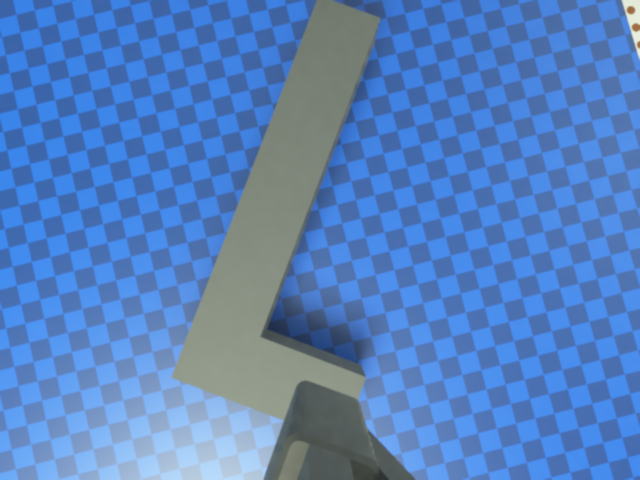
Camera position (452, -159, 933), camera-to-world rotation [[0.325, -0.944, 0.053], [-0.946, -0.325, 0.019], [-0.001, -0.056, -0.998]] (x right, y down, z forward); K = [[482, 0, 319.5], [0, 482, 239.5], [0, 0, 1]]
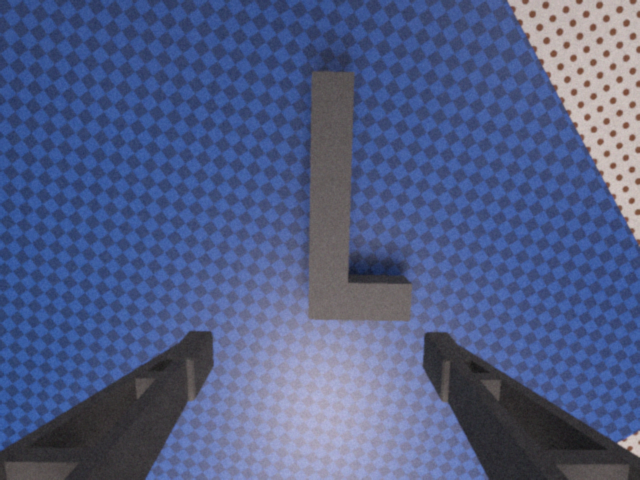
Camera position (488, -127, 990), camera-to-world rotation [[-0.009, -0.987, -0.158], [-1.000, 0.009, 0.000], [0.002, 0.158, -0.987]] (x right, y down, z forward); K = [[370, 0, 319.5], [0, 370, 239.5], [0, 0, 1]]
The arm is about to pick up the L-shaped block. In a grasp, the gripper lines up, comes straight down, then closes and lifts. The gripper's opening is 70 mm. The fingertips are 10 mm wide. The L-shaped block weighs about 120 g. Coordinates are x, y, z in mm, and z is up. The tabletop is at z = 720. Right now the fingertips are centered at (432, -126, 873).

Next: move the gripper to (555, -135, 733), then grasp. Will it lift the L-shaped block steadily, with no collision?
Yes.

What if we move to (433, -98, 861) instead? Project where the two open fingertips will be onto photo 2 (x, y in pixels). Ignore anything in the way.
(146, 331) and (336, 332)

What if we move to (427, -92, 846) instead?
(150, 331) and (321, 332)

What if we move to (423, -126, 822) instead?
(245, 319) and (392, 319)
